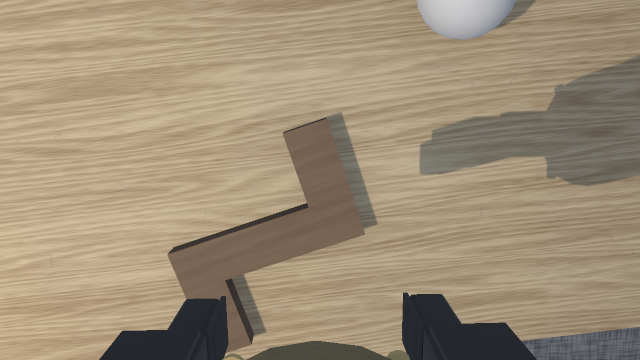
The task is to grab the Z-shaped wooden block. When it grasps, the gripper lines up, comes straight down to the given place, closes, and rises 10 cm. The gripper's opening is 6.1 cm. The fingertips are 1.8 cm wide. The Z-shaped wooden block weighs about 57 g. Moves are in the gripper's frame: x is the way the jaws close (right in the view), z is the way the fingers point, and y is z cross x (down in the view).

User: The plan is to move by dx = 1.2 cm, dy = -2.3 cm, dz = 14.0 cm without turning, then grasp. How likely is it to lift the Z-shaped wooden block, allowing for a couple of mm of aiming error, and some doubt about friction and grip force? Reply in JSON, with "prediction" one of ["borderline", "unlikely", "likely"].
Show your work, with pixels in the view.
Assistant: Open fingertips: (285, 177) and (377, 175)
Their height above the table: 0.8 cm
Way in: clear.
The fingers overlap it by 0.6 cm from their tips.
Width at the pads: 3.5 cm
Once gripped, the pads press on it about 5° from head-on.
Weight: about 57 g
Center of mass: (267, 240), 5.7 cm horizontally from the middle of where it's gripped
The pads can hold that.
Answer: {"prediction": "likely"}

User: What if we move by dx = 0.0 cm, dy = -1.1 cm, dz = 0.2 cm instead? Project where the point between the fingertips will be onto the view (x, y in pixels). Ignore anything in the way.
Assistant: (314, 286)

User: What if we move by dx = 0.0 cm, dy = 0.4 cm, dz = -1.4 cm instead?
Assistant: (315, 352)
